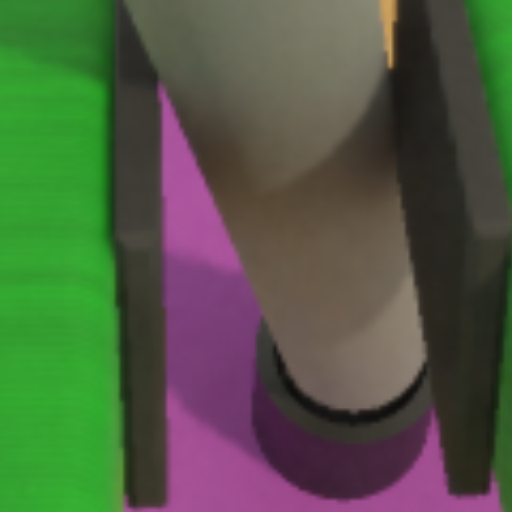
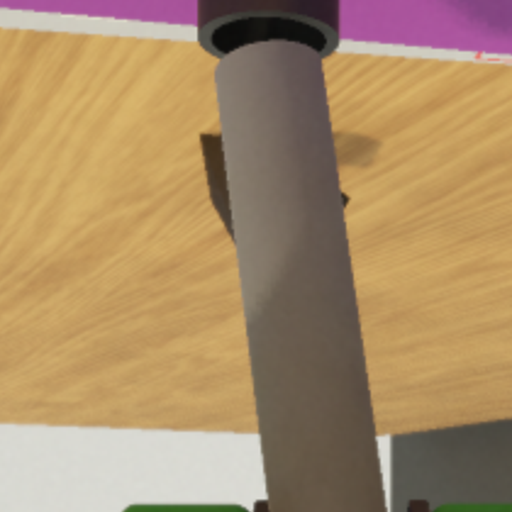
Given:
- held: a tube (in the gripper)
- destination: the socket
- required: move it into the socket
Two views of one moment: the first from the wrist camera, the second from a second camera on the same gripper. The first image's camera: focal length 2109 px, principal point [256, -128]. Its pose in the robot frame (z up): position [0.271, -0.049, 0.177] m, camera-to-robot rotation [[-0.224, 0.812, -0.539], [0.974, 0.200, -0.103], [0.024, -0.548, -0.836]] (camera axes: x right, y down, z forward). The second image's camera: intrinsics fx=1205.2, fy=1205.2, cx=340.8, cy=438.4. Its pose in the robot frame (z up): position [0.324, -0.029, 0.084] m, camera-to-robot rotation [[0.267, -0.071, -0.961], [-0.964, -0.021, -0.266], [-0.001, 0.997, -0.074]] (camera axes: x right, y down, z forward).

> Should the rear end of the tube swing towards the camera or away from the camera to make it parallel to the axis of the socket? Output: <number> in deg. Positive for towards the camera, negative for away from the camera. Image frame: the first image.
-9
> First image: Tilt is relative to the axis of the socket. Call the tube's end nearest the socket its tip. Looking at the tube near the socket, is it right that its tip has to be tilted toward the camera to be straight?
Yes
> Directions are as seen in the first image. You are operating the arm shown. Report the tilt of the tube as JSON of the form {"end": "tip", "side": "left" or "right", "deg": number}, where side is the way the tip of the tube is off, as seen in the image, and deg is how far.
{"end": "tip", "side": "right", "deg": 6}
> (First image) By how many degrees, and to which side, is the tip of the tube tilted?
6° to the right
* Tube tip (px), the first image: [353, 335]
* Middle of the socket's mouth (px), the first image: [351, 349]
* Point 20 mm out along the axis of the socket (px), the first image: [371, 230]
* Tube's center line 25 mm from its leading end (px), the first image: [325, 236]
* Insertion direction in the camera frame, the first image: [-0.02, 0.55, 0.84]
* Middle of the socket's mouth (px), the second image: [268, 41]
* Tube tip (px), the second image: [268, 70]
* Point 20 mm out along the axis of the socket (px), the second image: [267, 255]
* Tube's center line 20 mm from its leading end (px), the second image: [296, 275]
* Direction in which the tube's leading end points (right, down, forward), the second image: [-0.13, -0.97, 0.21]
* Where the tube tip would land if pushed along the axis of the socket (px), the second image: [268, 40]
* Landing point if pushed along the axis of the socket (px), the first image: [351, 350]
